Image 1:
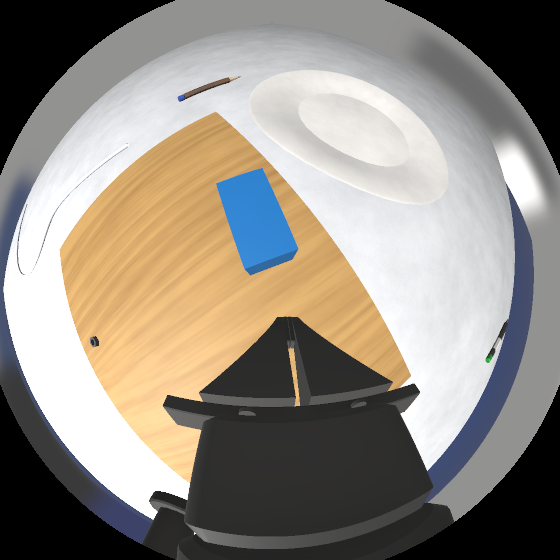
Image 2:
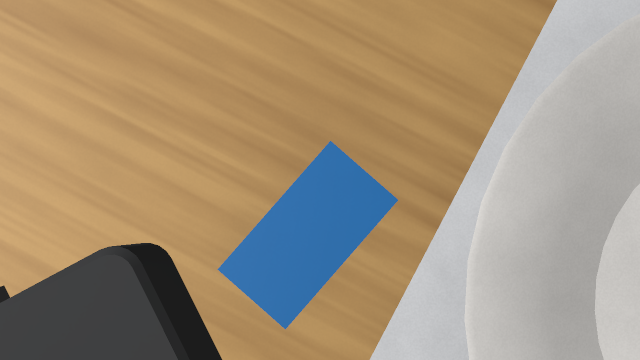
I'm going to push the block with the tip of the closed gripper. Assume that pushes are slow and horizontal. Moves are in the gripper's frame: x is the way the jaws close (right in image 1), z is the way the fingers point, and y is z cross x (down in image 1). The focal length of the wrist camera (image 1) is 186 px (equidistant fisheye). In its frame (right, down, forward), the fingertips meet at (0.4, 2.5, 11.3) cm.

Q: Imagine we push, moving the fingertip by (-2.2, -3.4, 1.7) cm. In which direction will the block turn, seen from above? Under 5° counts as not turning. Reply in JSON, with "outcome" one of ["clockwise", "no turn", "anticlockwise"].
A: {"outcome": "clockwise"}
